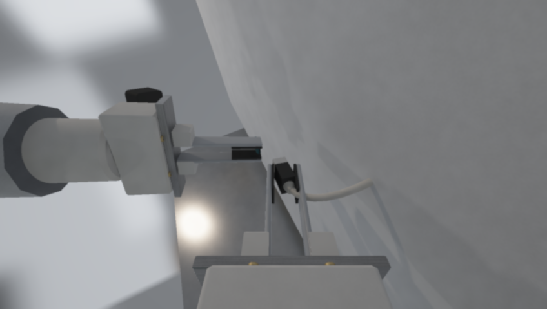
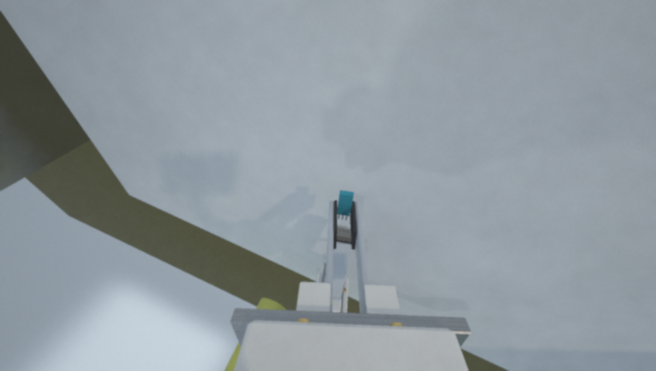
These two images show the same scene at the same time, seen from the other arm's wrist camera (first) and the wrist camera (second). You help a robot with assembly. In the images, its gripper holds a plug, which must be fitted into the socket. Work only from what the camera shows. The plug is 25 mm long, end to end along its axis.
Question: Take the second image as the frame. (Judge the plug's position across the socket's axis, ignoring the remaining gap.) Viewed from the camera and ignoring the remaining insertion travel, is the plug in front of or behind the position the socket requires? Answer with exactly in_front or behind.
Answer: in_front
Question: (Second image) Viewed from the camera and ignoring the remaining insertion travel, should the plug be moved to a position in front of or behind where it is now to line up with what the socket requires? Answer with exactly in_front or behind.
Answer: behind
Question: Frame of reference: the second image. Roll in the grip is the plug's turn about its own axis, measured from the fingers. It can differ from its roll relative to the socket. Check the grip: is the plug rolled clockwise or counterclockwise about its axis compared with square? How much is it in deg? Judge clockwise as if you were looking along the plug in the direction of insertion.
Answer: Hard to tell from this view: somewhere between 32.0° clockwise and 2.0° counterclockwise. I'd look again from closer, or from another side.
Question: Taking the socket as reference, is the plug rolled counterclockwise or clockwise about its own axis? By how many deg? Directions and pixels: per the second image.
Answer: Can't tell exactly from this view: probably between 18.0° clockwise and 16.0° counterclockwise. I'd look again from closer, or from another side.
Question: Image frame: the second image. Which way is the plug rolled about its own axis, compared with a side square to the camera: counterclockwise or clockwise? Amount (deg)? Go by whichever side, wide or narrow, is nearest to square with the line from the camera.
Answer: Can't tell exactly from this view: probably between 24.0° clockwise and 14.0° counterclockwise. I'd look again from closer, or from another side.
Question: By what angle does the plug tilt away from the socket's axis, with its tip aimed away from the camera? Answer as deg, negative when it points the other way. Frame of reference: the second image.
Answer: 0.0
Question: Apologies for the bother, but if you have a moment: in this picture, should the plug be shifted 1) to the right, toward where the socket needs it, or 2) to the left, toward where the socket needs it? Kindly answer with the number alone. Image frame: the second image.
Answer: 1
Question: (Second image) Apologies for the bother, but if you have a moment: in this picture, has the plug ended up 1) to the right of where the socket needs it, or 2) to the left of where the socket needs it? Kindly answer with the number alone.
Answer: 2
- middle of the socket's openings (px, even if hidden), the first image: (278,165)
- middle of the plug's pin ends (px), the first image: (260,153)
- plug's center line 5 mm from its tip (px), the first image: (259,150)
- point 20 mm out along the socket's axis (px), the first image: (271,151)
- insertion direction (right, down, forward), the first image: [0.28, 0.56, -0.78]
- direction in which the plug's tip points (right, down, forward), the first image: [0.28, 0.55, -0.78]
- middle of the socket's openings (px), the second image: (344,231)
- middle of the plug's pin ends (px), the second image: (342,219)
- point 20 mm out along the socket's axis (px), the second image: (347,213)
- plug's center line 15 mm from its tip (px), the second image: (344,203)
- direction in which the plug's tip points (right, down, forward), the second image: [-0.07, 0.74, 0.67]
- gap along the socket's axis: 25 mm
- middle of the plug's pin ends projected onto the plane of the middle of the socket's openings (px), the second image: (338,240)
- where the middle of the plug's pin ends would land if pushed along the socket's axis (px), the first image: (267,170)
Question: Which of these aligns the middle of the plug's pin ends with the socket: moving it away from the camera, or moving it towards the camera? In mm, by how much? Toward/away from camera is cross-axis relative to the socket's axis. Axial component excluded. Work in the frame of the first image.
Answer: 0 mm
